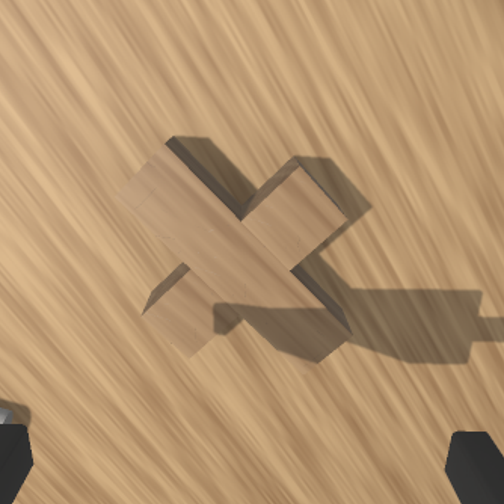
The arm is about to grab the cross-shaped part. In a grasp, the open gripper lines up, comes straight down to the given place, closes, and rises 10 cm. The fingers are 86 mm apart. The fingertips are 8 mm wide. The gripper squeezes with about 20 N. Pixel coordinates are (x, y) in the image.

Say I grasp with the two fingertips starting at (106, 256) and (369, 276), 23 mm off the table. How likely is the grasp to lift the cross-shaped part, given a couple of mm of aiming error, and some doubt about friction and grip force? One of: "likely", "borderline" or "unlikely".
borderline
